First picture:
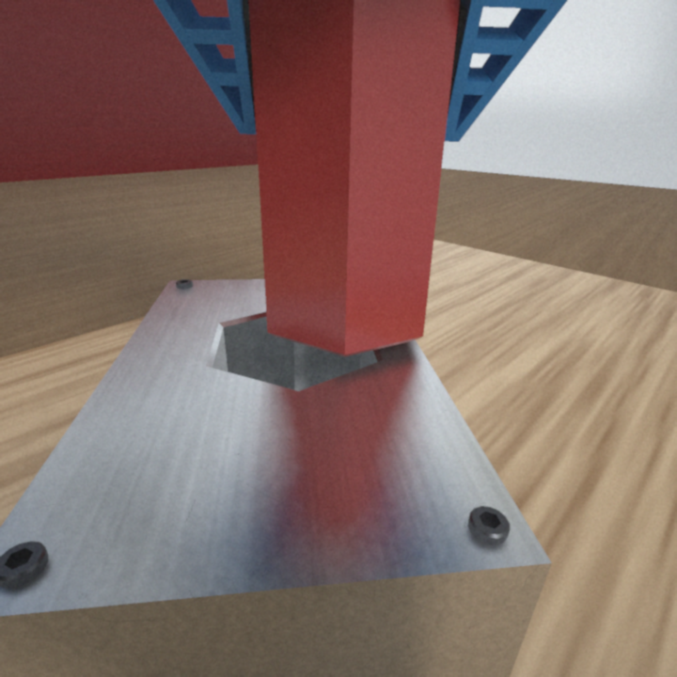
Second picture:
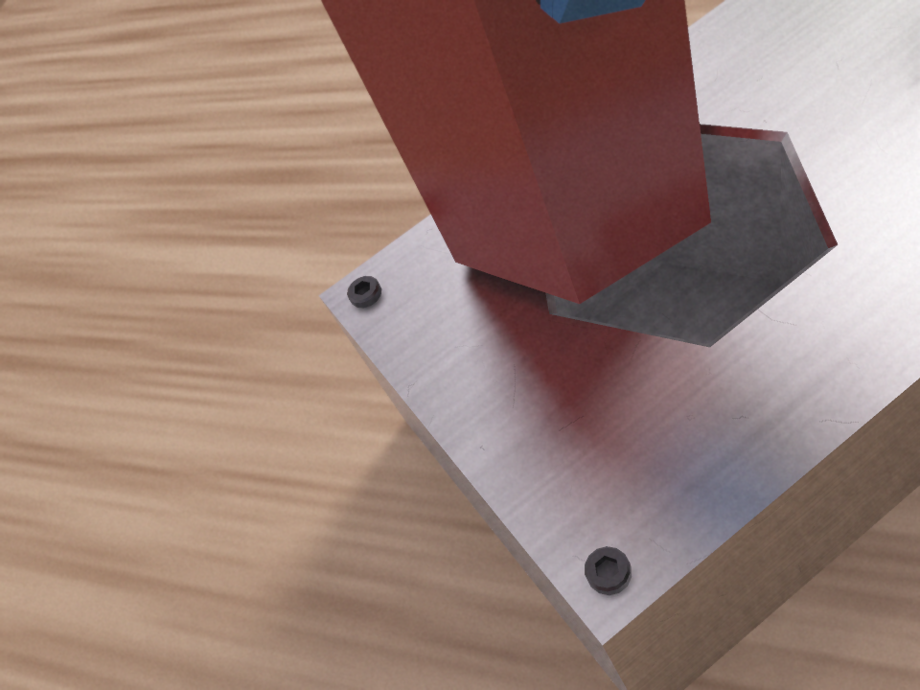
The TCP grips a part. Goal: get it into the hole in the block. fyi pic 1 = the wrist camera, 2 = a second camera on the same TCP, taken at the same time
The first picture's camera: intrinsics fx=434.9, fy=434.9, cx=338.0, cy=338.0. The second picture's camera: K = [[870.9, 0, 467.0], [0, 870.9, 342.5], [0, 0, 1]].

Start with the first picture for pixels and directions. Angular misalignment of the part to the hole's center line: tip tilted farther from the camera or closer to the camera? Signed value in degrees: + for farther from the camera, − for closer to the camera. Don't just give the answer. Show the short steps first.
If it were straight, the part would be seen about 66° from end-on
It's seen about 67° from end-on
Its top leans 67 - 66 = 1° farther from the camera, so its tip points closer to the camera
So: -1
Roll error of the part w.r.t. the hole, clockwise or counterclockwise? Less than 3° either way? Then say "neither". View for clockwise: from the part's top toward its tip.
clockwise
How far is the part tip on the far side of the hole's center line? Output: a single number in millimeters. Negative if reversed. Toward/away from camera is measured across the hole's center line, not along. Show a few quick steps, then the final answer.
The first picture: tip at (345, 321), hole at (295, 340)
The second picture: tip at (578, 193), hole at (671, 220)
Let g be the gap along the axis, d the offset away from the first picture's camera, and s the offset to the right in the first picture
s ≈ 12.0 mm
In the first picture it looks 4.2 mm out along the axis: 0.89 g + 0.45 d - 0.03 s = 4.2
In the second picture it looks -12.3 mm across the axis (right is positive): -0.85 d - 0.52 s = -12.3
Solving: g = 1.5 mm, d = 7.1 mm
So: 7.1
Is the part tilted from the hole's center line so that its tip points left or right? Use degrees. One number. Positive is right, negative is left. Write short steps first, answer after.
Tip at (345, 321)
50 mm back along its center line: (351, 90)
If it were straight, that would be at (354, 89)
The difference has a component of 2.2 px left
At about 5.05 px/mm, that's 2.2 / 5.05 = 0.4 mm
Its top leans asin(0.4 / 50) = 0° that way
So: 0
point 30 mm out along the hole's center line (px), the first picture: (292, 208)
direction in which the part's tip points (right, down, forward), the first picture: [-0.02, 0.91, 0.42]
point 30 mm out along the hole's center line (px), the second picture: (646, 40)
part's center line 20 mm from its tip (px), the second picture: (546, 87)
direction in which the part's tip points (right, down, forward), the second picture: [0.30, 0.53, 0.79]
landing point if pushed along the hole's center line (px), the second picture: (580, 201)
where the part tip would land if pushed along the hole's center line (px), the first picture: (345, 327)
